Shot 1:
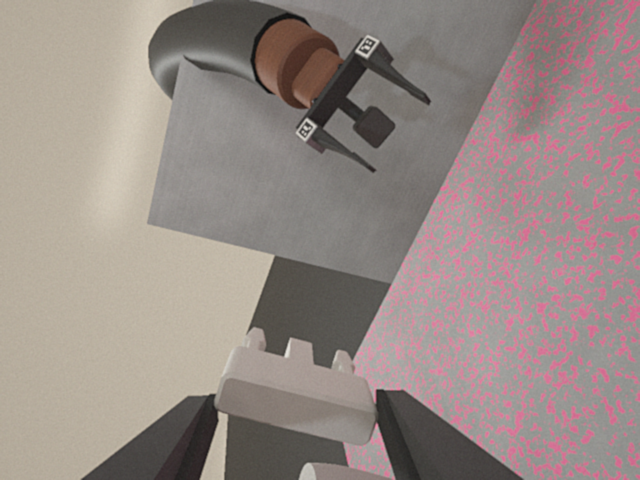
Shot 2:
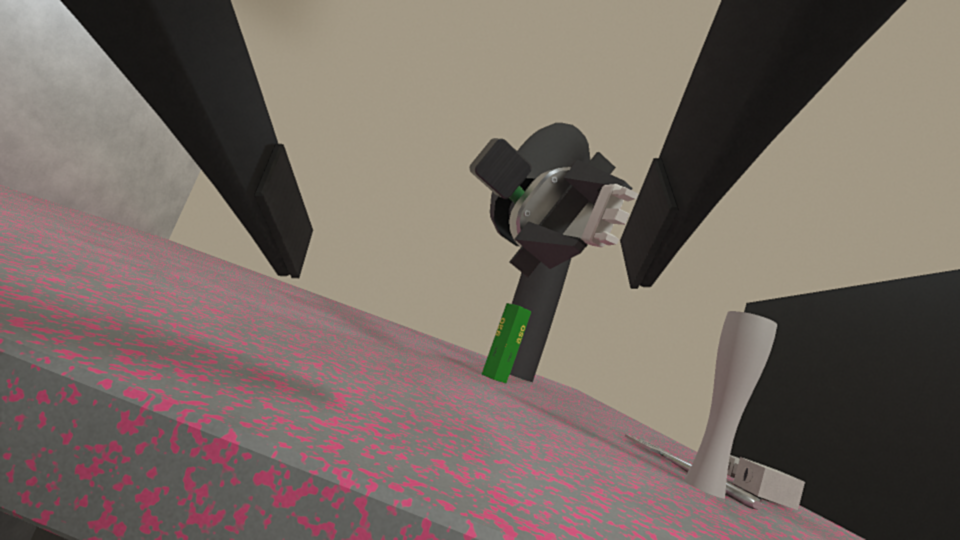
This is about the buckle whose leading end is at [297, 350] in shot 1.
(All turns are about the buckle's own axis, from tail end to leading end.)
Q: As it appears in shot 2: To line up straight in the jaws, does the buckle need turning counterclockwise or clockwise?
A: Clockwise

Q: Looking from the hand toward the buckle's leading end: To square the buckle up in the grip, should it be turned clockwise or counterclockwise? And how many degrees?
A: Counterclockwise, 17 deg

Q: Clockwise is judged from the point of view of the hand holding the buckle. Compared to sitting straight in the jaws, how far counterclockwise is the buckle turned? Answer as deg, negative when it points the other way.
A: -17
